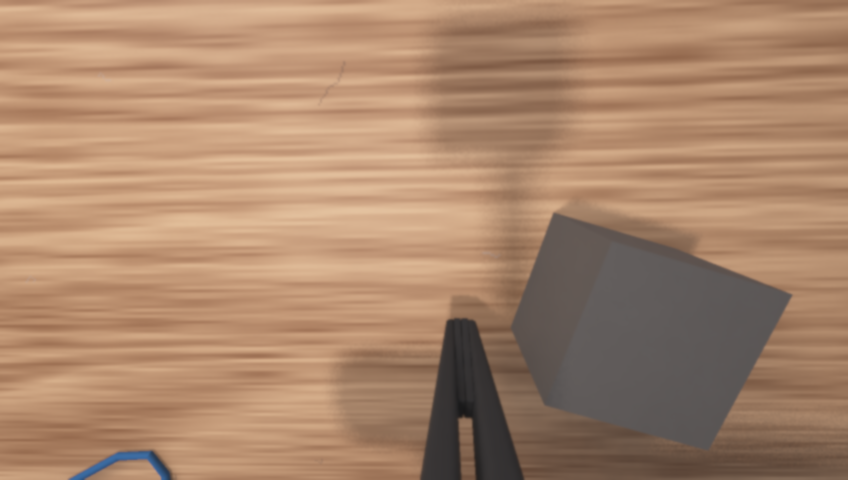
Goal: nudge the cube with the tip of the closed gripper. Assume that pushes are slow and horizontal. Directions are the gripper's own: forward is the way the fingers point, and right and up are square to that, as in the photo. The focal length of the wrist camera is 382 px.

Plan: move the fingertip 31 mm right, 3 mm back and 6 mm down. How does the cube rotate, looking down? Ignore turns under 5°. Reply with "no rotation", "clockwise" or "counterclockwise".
counterclockwise
